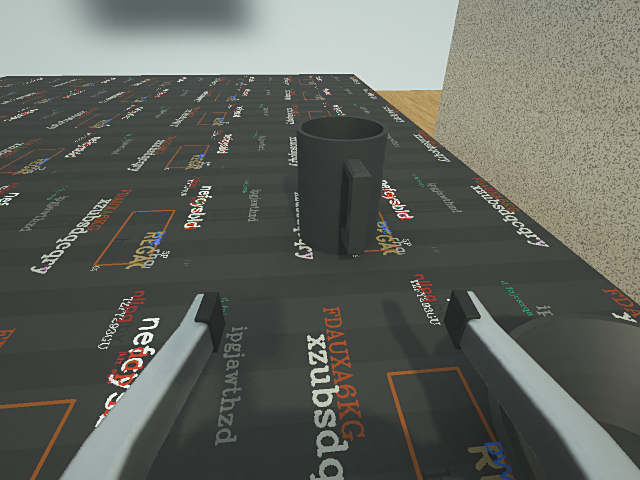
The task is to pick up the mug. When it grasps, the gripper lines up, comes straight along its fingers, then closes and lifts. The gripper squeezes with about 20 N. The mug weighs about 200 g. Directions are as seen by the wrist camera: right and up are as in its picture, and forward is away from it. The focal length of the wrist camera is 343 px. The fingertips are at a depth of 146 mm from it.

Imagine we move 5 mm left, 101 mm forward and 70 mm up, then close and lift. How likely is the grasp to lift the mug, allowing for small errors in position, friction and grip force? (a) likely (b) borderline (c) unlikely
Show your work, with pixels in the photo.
Open fingertips: (255, 182) and (388, 182)
Their height above the table: 63 mm
Way in: clear.
The fingers overlap it by 30 mm from their tips.
Width at the pads: 8 mm
Once gripped, the pads press on it about 10° from head-on.
Weight: about 200 g
Center of mass: (341, 194)
The pads can hold that.
Answer: a
